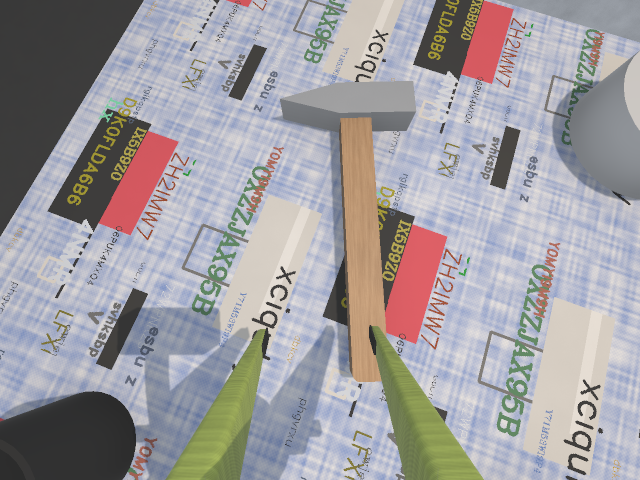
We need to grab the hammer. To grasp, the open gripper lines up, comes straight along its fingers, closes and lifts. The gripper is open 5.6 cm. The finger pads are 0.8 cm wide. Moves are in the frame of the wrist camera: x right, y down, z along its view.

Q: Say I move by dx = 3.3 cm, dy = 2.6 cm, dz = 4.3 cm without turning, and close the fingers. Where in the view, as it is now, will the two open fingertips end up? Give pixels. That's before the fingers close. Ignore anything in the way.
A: (325, 352) and (405, 349)

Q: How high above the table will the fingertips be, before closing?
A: 0.9 cm

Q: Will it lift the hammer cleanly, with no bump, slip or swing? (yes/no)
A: no
